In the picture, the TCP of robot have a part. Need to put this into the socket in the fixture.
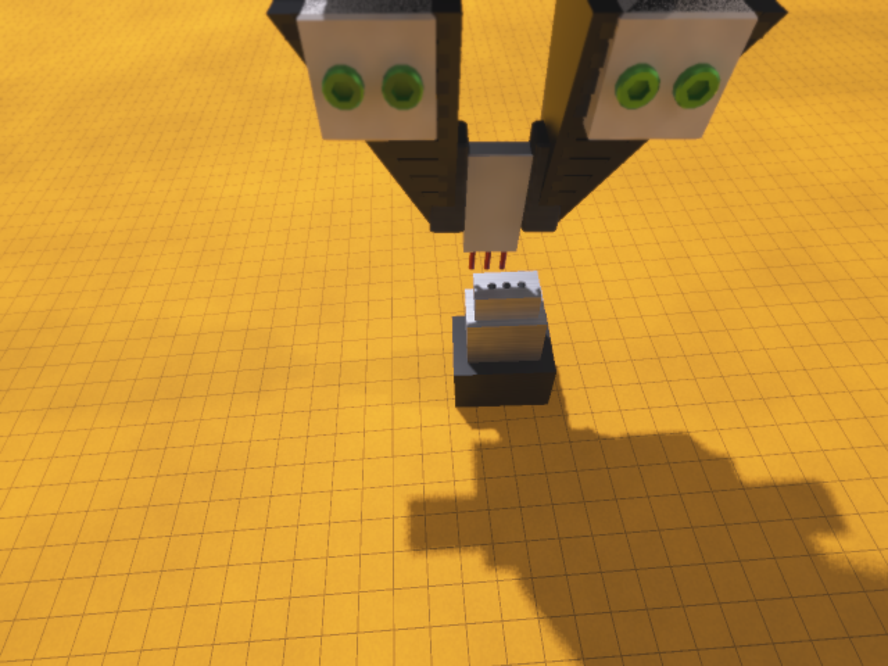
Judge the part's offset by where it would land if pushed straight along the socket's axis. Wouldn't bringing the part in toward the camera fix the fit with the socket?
Yes

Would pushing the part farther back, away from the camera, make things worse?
Yes

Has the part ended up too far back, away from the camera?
Yes

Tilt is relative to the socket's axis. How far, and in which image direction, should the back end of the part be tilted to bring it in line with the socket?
3.0° to the left

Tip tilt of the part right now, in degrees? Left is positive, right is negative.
+3.0°

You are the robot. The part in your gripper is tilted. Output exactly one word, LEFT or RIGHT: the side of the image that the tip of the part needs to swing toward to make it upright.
RIGHT

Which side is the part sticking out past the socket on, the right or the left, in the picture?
left

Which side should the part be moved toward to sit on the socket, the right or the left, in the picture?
right
